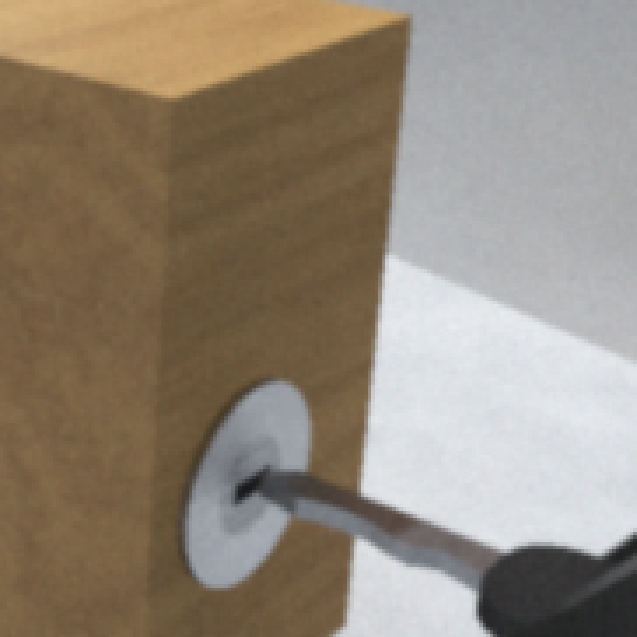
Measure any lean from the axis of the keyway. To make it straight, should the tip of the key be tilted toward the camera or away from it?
The tip should be tilted 2° away from the camera.

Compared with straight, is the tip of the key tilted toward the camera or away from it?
The tip is tilted 2° toward the camera.

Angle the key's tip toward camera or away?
away

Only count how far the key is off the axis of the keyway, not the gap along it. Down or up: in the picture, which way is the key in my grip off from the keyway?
up

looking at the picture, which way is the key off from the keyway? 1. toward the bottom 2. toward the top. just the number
2
